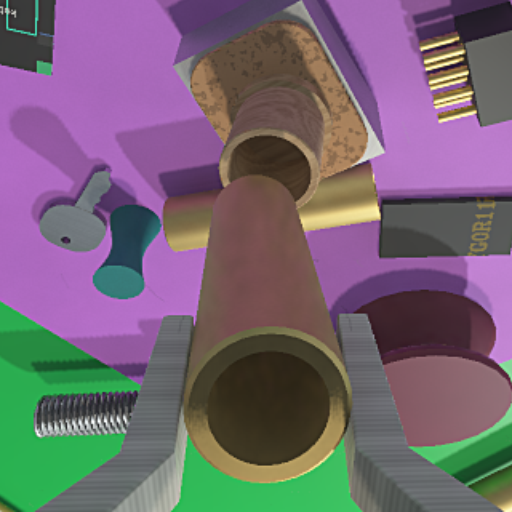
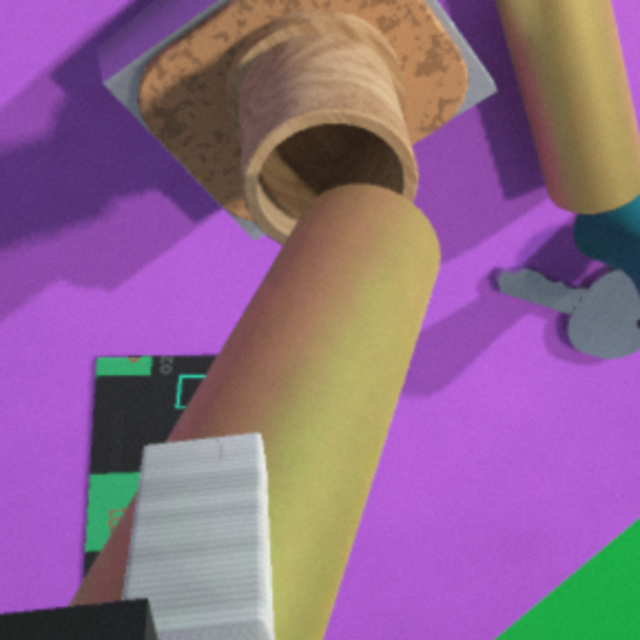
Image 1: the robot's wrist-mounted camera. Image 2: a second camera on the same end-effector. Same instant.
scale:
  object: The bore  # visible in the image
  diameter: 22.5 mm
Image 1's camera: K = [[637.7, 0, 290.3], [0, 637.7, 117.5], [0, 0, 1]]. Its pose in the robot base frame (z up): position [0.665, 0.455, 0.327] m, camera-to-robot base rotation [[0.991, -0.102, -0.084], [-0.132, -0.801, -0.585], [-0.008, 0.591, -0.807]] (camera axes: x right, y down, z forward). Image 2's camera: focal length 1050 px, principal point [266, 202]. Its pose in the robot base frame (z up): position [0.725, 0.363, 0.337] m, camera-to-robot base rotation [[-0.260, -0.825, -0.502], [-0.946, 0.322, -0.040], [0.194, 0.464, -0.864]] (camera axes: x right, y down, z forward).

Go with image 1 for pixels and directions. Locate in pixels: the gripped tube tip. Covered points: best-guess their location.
[255, 216]
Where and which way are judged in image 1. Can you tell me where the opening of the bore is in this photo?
[268, 172]
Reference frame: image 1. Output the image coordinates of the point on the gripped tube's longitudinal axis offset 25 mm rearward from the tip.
[257, 252]
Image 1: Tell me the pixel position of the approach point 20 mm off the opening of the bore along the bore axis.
[257, 217]
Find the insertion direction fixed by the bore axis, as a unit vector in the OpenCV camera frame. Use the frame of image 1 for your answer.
[0.10, -0.45, 0.89]
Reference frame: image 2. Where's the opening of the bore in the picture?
[330, 186]
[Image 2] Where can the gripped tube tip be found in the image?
[366, 250]
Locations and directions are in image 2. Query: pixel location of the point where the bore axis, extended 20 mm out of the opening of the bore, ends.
[344, 268]
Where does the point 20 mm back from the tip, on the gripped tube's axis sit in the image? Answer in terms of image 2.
[332, 326]
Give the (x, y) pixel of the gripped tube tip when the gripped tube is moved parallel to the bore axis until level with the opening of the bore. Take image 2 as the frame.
[354, 191]
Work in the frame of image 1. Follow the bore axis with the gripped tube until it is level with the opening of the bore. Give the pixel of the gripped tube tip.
[263, 183]
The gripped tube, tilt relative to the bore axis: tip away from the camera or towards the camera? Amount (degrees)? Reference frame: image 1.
20° away
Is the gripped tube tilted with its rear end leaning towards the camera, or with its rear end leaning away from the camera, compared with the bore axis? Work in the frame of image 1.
Towards
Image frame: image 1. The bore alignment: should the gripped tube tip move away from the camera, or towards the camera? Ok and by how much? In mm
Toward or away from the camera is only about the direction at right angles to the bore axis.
4 mm towards
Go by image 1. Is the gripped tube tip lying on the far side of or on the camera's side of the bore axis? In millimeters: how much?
4 mm to the far side
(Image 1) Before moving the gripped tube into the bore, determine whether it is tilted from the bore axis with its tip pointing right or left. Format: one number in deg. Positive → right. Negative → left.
-6
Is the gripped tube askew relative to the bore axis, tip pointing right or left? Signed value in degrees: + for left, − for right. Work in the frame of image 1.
6
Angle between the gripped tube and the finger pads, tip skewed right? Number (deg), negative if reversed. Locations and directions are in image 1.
-2
